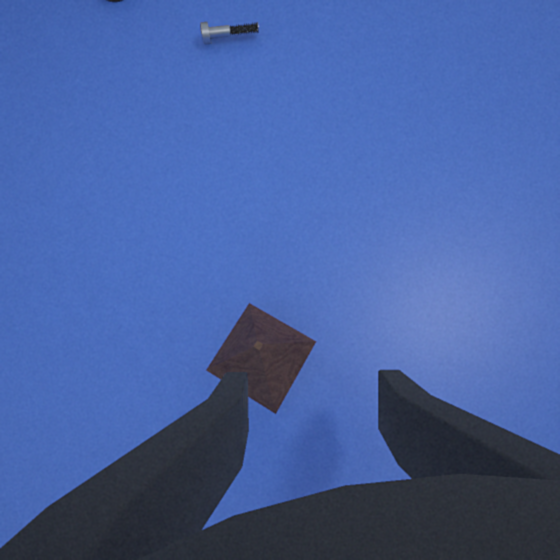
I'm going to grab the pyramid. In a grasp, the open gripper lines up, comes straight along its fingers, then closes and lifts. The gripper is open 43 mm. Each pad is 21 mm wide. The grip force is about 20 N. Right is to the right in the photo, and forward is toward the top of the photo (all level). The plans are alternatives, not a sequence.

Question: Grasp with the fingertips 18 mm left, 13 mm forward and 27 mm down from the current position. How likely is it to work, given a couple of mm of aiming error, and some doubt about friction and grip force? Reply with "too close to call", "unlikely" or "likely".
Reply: unlikely

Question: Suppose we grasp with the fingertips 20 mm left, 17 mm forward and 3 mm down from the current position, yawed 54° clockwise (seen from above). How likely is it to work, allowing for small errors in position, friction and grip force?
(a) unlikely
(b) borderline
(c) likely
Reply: a
